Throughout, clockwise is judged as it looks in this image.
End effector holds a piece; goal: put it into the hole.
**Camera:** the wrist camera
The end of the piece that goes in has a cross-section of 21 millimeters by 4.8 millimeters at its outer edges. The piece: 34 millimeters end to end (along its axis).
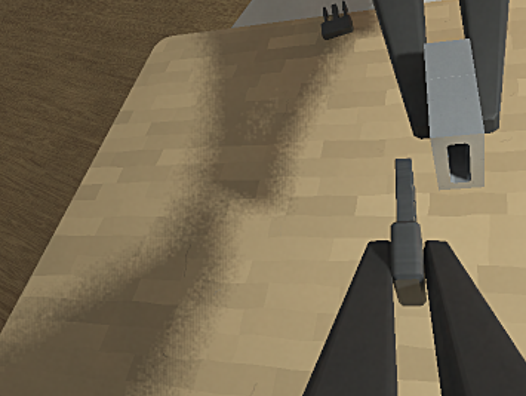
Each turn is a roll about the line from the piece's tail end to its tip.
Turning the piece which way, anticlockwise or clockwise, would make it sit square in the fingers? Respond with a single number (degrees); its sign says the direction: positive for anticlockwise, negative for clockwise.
-7
